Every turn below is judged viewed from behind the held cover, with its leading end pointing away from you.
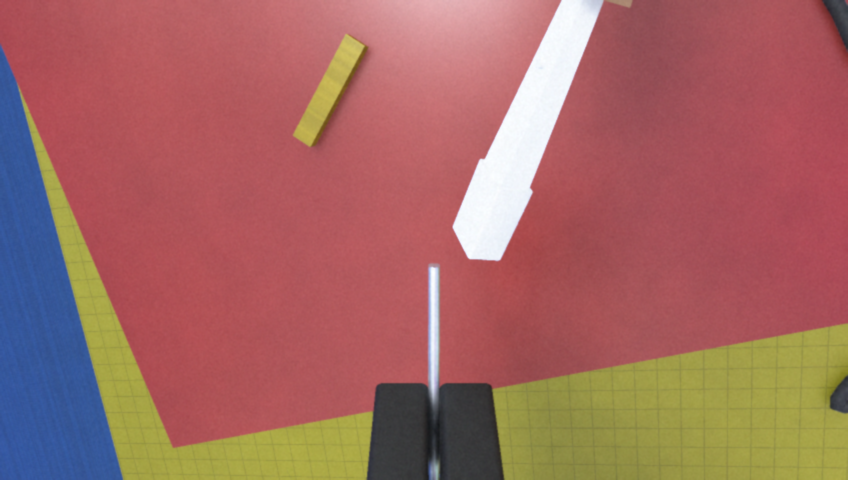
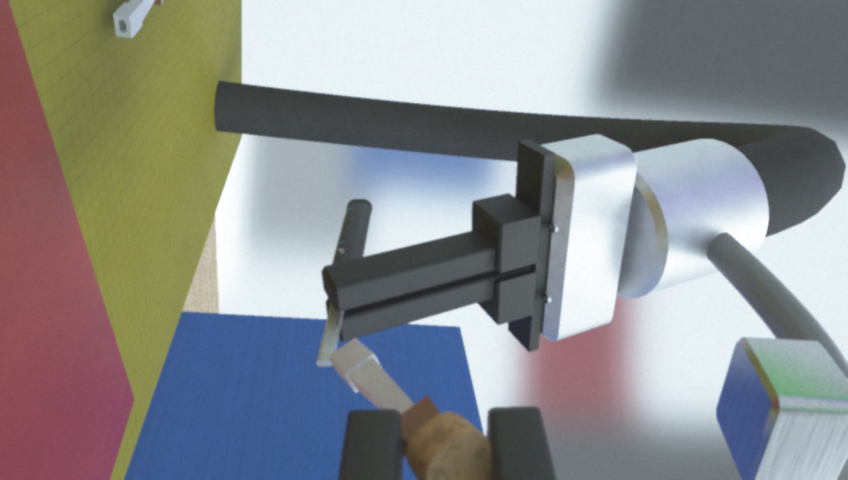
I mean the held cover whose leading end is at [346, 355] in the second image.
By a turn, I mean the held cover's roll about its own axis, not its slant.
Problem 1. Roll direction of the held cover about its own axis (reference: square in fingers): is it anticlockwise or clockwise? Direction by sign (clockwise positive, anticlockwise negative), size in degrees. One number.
-25.6
